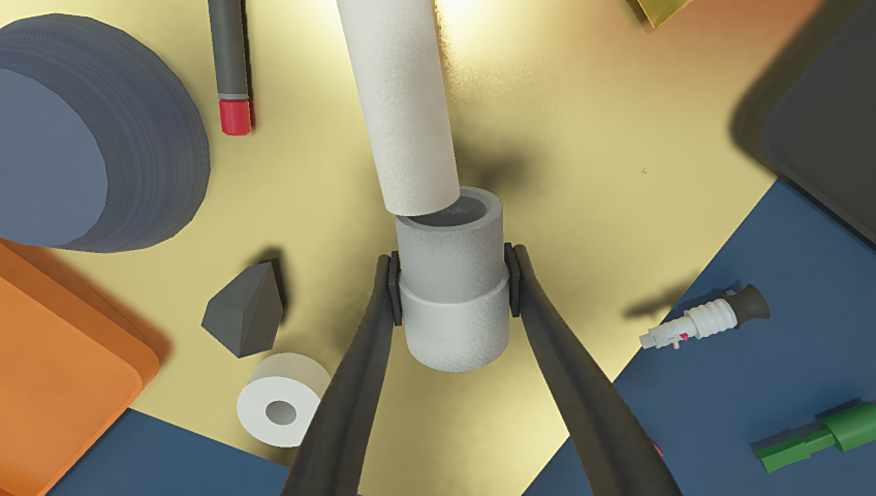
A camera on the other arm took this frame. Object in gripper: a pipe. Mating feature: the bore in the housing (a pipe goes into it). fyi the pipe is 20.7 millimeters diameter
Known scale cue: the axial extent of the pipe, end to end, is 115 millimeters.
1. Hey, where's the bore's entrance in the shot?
[448, 206]
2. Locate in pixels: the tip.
[422, 198]
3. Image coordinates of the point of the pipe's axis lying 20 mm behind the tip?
[408, 126]
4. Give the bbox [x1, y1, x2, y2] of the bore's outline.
[409, 191, 486, 224]
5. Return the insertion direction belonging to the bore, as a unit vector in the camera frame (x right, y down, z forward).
[0.08, 0.86, 0.50]
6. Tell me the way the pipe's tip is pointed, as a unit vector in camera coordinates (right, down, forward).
[0.16, 0.86, 0.49]
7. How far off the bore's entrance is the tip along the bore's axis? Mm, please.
2.2 mm
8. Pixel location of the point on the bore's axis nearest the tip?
[447, 199]
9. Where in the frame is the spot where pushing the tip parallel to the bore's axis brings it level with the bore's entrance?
[423, 205]
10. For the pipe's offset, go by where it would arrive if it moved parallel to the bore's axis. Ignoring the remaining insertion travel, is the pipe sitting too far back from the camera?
Yes.
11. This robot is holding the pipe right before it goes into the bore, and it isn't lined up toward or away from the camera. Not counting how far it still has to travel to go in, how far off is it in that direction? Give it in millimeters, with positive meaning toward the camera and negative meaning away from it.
-2.0 mm
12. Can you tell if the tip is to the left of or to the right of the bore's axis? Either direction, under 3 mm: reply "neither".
left
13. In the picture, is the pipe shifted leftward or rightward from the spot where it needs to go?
It's shifted leftward.
